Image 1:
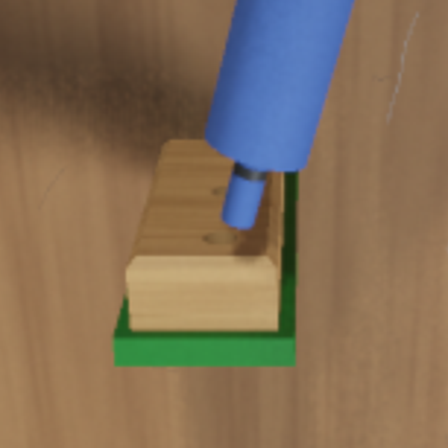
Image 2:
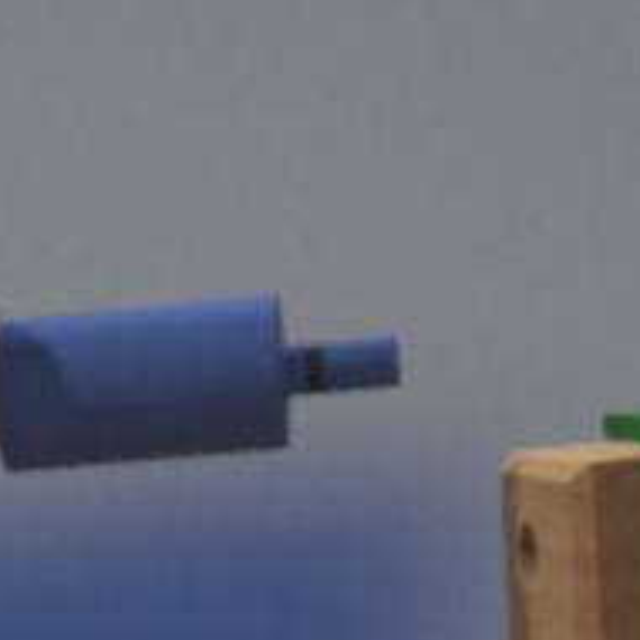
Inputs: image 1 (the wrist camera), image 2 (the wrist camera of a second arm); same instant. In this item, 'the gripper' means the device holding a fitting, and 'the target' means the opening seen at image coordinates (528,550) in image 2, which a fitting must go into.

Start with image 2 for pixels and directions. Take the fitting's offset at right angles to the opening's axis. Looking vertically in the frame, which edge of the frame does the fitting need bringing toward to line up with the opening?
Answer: The bottom edge
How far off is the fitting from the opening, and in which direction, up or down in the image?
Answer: 15.8 mm up
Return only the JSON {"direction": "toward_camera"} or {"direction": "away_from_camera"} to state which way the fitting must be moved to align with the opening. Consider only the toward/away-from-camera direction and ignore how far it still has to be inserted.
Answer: {"direction": "toward_camera"}
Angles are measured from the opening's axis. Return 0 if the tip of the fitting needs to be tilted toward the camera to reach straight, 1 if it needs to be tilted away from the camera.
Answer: 1
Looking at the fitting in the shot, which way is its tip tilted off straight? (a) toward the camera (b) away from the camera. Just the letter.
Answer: a
